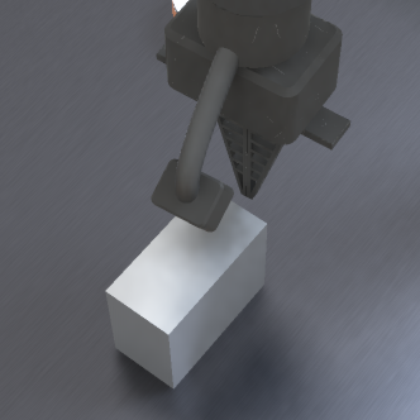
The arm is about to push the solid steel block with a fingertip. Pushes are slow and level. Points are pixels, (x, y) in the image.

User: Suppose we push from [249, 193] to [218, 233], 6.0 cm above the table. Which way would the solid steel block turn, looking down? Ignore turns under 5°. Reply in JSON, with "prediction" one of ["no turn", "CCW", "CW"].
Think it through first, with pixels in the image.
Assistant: In the image, it goes mostly down.
The center of mass is at [189, 287]. Projected to the push's height, it's at [188, 271].
The push's line passes through the center of mass.
Pushing down, through the center of mass, slides it with almost no turn.
Answer: {"prediction": "no turn"}
